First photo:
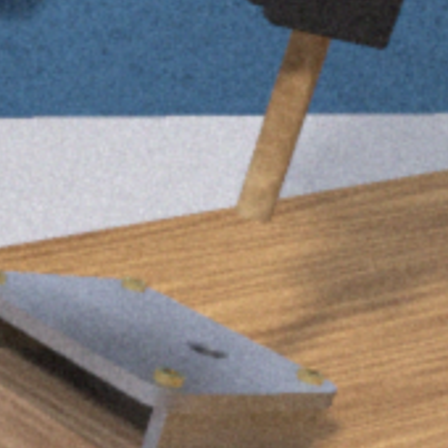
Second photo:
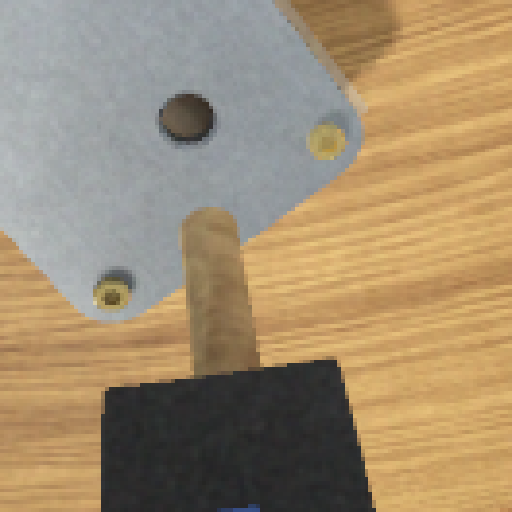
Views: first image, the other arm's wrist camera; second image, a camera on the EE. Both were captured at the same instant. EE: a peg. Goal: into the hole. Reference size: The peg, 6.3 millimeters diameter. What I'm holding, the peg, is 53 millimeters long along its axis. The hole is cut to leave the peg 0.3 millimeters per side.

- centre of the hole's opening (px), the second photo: (188, 120)
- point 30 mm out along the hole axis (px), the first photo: (260, 181)
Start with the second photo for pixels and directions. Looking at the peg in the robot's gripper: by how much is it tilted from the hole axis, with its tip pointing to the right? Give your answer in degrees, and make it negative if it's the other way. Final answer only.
3.3
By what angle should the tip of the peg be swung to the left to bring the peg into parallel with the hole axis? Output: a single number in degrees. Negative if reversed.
3.3
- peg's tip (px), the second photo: (208, 230)
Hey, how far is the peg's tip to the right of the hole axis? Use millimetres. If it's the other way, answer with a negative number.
-0.8
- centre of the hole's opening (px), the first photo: (207, 350)
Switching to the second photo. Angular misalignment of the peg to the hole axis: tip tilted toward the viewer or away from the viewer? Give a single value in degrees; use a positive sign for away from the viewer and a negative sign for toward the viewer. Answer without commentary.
-8.1
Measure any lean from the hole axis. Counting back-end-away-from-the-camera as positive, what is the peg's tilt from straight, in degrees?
8.1 degrees
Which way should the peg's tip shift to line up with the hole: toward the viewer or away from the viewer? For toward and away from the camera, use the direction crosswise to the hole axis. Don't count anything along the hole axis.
toward
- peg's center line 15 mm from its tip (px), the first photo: (281, 126)
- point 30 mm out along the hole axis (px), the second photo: (216, 229)
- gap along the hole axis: 24.9 mm
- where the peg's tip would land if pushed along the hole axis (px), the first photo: (208, 354)
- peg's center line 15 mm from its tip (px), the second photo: (220, 321)
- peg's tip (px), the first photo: (253, 214)
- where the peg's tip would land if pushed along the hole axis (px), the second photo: (187, 141)
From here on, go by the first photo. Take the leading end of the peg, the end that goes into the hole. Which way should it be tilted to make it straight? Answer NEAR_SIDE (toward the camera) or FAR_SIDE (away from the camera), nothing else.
NEAR_SIDE
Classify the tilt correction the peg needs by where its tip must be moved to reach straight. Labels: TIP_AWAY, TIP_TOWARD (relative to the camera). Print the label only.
TIP_TOWARD
